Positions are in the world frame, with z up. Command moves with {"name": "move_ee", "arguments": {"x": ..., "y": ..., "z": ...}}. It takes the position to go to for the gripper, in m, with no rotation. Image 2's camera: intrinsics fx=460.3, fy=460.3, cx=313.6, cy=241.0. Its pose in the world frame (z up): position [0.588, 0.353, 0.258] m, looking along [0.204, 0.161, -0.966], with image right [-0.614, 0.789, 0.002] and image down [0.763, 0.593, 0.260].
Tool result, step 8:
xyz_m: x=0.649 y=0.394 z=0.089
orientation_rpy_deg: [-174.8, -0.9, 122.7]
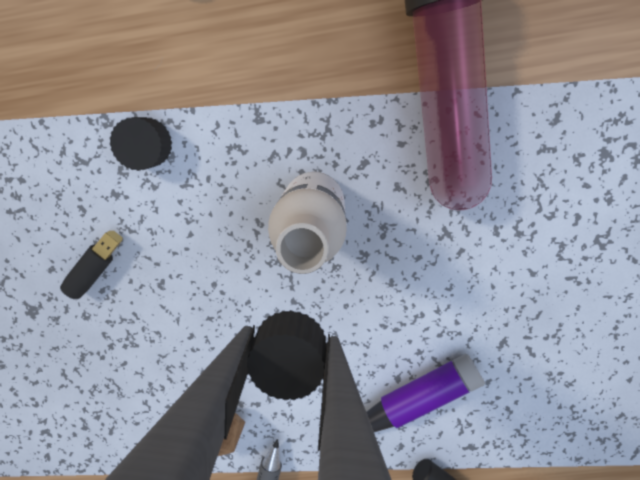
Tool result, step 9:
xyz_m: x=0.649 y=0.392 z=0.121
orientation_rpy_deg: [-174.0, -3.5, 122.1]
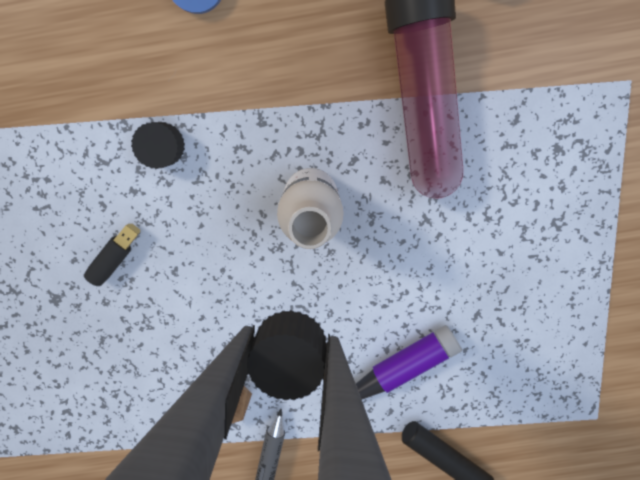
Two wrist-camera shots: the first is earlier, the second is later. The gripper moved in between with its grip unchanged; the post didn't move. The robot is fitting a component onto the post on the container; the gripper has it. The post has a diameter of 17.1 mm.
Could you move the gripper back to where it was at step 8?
{"name": "move_ee", "arguments": {"x": 0.649, "y": 0.394, "z": 0.089}}
